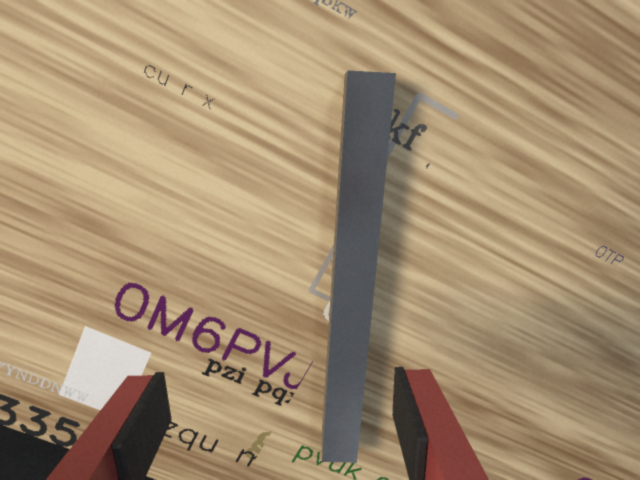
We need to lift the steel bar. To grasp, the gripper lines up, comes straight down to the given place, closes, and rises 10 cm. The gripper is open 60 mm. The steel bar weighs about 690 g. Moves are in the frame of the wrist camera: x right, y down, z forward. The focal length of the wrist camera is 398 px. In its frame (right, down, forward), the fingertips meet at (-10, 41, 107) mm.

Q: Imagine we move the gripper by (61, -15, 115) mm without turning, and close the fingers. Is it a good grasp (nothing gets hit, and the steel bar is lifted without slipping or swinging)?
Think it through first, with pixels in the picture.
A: Open fingertips: (356, 288) and (464, 286)
Their height above the table: 8 mm
Way in: a finger hits the steel bar at (354, 308).
Answer: No

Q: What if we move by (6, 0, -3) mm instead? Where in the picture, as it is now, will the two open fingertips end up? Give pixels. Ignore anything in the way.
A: (186, 397) and (416, 392)
